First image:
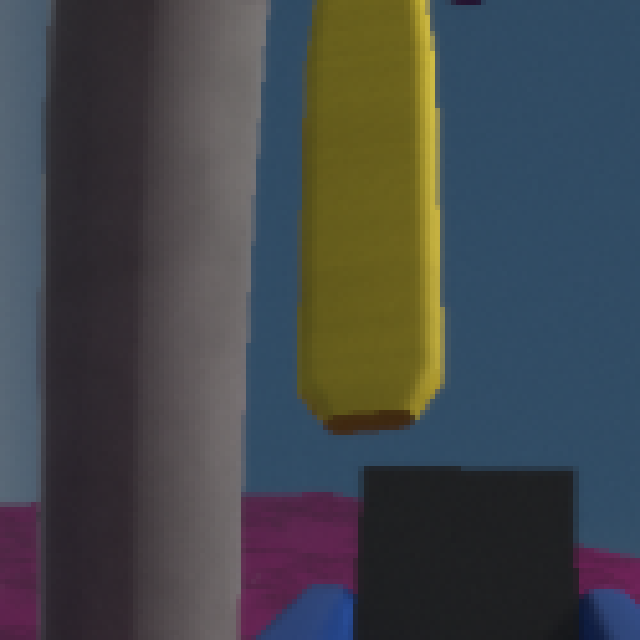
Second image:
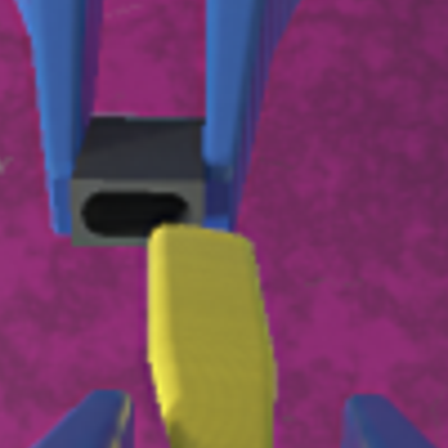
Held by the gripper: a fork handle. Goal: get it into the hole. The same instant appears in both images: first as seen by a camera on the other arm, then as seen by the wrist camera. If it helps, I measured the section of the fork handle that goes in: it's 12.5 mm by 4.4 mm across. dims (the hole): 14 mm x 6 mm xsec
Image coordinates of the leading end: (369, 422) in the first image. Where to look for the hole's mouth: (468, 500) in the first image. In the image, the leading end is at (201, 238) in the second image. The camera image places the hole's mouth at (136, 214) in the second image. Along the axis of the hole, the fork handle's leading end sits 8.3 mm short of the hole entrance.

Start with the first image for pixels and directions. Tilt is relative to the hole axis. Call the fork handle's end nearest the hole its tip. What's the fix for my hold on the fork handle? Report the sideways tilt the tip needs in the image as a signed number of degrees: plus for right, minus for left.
-2°
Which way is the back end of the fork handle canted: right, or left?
It's canted left.
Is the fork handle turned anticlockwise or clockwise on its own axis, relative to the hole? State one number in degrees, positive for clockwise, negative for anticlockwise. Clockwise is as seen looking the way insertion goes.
+8
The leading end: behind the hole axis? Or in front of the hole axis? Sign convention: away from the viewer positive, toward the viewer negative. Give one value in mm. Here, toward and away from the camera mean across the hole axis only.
+1
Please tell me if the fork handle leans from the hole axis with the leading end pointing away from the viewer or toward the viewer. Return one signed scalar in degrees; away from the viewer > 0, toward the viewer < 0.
0
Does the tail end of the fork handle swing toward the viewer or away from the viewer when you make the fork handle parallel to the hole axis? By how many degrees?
0 deg
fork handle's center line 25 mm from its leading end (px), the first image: (369, 203)
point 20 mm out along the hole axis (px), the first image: (472, 312)
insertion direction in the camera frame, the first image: [-0.01, 0.85, -0.53]
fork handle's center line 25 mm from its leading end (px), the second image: (207, 304)
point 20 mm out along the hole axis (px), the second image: (128, 261)
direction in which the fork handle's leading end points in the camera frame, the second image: [-0.08, -0.39, 0.92]
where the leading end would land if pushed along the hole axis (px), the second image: (202, 219)
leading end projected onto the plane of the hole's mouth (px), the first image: (365, 502)
